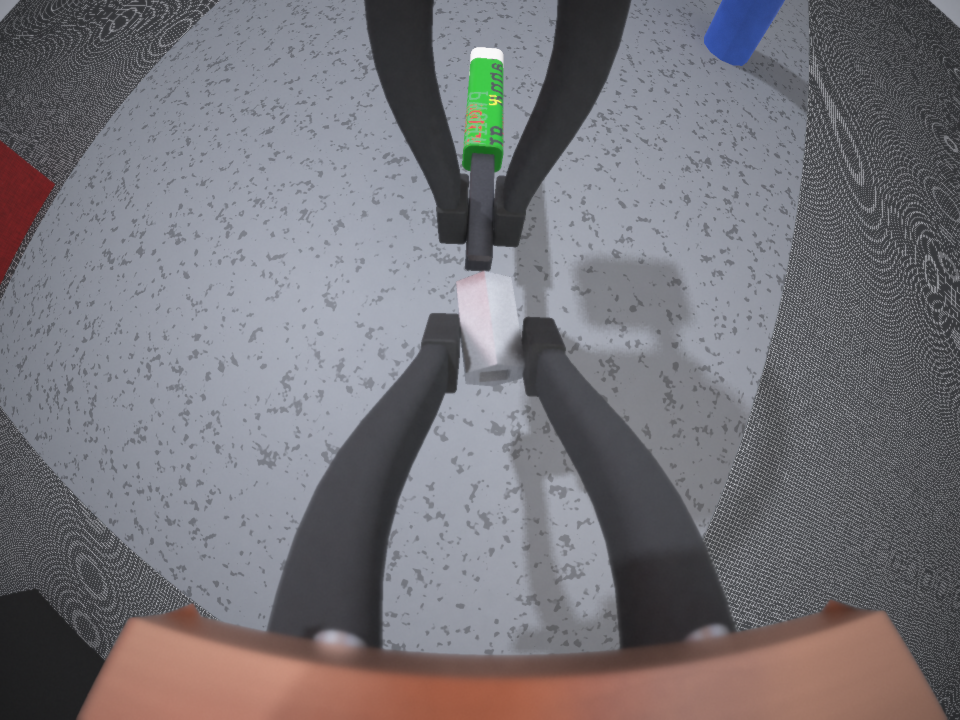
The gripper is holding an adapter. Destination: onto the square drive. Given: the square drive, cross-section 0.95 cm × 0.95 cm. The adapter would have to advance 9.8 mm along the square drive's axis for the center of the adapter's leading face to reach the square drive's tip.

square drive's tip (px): (478, 266)
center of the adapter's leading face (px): (483, 286)
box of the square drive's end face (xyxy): [466, 259, 490, 272]
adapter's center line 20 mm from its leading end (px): (490, 339)
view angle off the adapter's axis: 60°
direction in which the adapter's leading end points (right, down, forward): [-0.11, -0.93, 0.35]
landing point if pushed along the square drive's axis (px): (483, 263)
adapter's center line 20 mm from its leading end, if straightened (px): (481, 339)
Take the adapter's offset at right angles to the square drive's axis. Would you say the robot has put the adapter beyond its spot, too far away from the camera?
No
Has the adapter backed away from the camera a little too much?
No
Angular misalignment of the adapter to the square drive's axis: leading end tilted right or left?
left
